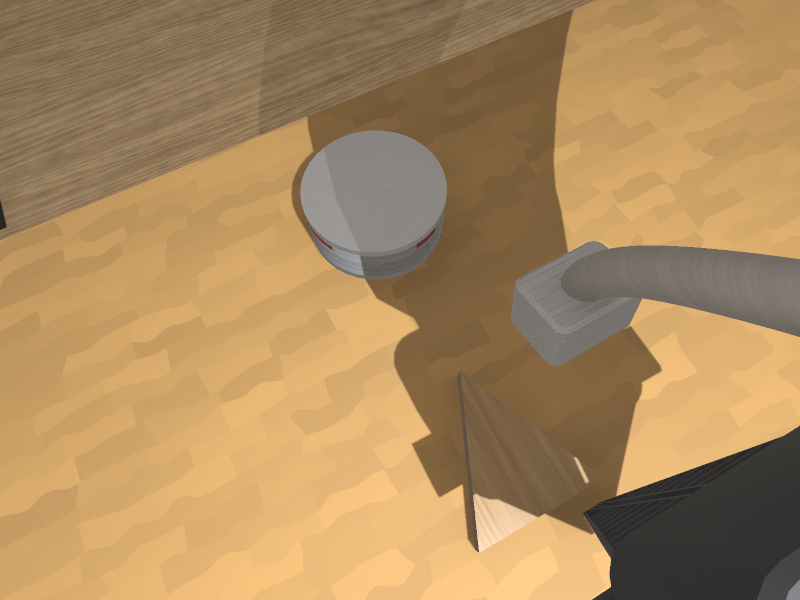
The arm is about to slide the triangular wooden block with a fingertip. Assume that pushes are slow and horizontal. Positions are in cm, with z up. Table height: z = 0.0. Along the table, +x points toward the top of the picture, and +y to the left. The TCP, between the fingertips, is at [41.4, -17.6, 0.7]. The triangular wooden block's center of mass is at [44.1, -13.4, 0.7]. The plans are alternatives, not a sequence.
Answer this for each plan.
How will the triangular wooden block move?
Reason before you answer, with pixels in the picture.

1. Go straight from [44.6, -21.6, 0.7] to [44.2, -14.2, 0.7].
Center of mass: [510, 463]
Path: [668, 453] to [526, 461]
The line of the push goes through the center of mass.
The fingertip meets that side 48° from head-on, so it slides along it, and the force ends up left of the center of mass.
That turns it clockwise.
Answer: It slides, and turns clockwise by about 25° (seen from above).

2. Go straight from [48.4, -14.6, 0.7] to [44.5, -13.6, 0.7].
Center of mass: [510, 463]
Path: [525, 381] to [514, 454]
Looking along the push, its line passes 0.1 cm left of the center of mass.
That leaves almost no lever to turn it.
Answer: It slides along with almost no turn.
